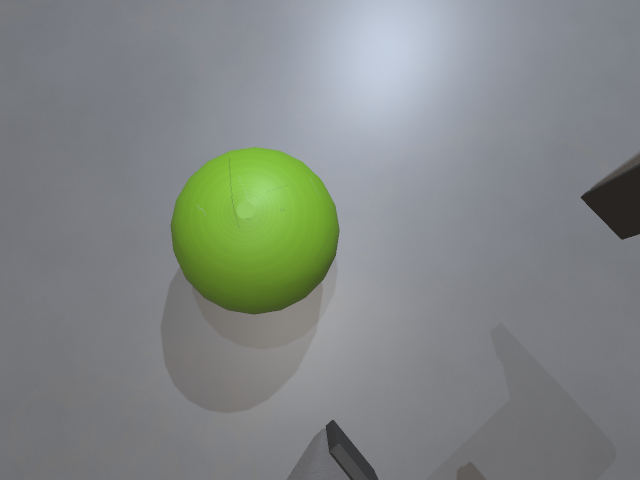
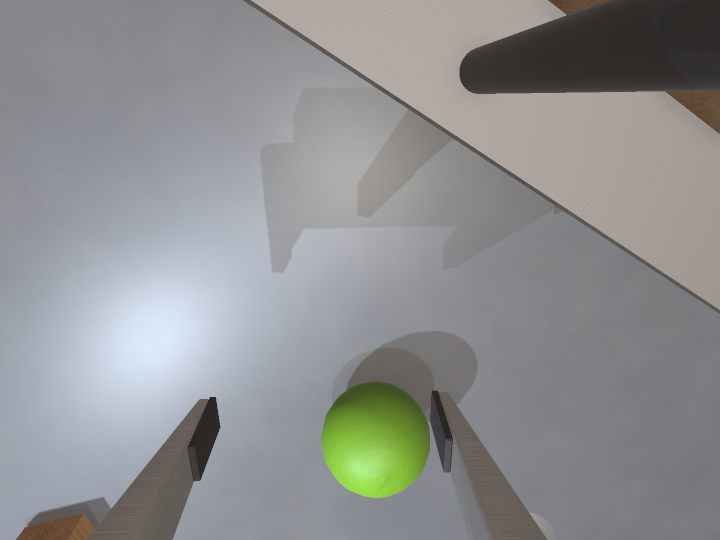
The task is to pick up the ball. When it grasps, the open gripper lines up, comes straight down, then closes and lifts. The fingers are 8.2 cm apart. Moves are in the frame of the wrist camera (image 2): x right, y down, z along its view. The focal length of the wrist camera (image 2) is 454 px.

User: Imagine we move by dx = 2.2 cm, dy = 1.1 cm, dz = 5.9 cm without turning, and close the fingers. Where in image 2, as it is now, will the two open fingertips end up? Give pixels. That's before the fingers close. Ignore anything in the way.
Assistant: [297, 396] and [454, 391]

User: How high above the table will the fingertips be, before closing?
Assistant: 4.0 cm

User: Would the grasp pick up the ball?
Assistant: No

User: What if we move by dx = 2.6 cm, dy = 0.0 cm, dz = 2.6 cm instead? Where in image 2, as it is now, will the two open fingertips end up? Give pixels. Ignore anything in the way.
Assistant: [295, 393] and [478, 387]

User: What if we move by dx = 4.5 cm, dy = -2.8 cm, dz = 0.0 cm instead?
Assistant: [335, 338] and [546, 332]

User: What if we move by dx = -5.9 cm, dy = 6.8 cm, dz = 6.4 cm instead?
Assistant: [144, 502] and [301, 496]

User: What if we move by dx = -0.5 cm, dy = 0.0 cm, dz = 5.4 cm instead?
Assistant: [242, 378] and [404, 373]
